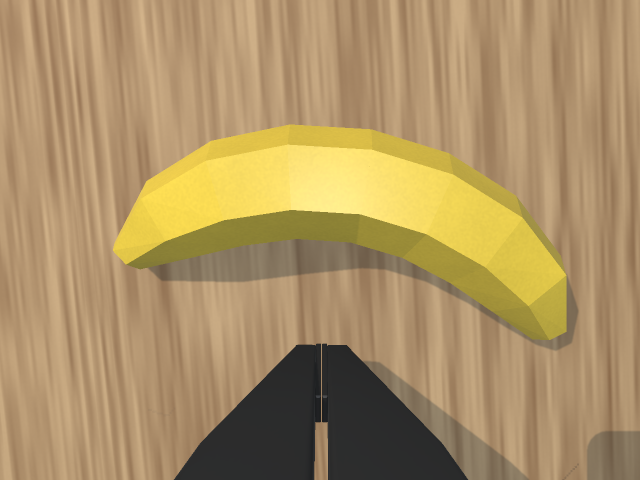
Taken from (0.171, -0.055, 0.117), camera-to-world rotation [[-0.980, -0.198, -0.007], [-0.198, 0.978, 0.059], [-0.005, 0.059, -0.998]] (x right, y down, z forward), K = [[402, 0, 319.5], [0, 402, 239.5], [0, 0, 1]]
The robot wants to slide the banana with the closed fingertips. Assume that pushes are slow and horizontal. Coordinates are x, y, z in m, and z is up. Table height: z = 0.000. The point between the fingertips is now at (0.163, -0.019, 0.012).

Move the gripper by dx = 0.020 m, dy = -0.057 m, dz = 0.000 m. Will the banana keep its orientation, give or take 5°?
No

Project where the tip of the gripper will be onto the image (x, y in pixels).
(289, 129)

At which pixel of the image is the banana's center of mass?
(355, 213)

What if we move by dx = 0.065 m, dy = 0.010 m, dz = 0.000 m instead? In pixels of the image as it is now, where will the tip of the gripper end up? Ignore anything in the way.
(76, 345)
